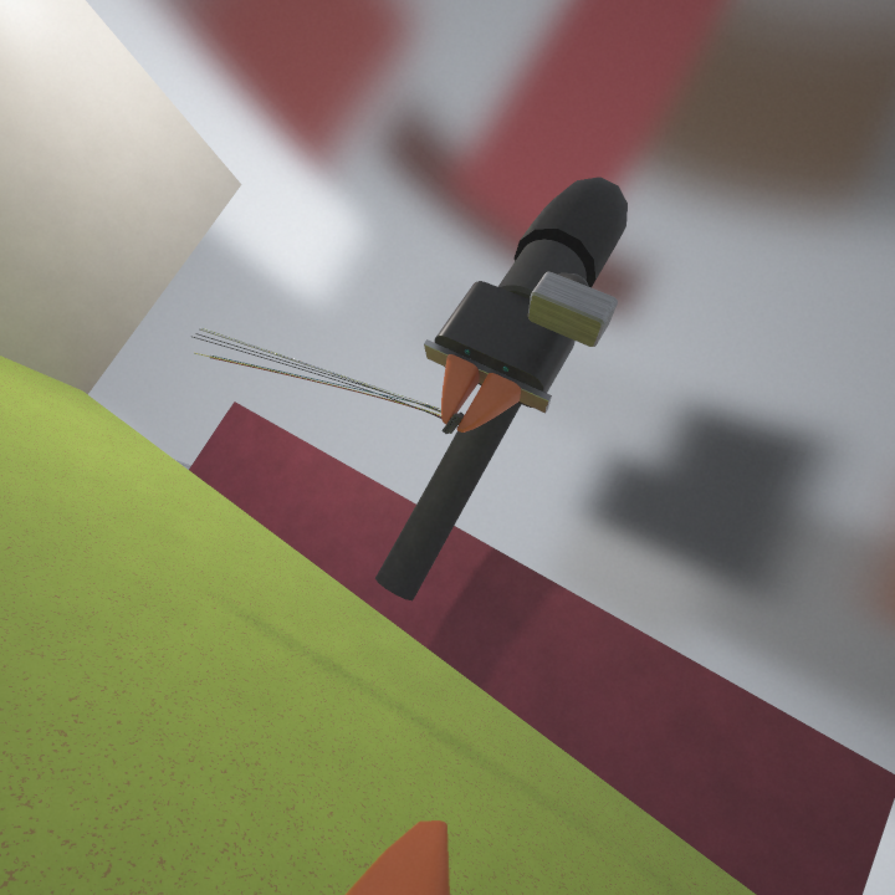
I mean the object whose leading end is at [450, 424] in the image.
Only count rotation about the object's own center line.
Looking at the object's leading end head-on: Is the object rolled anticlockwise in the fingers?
no
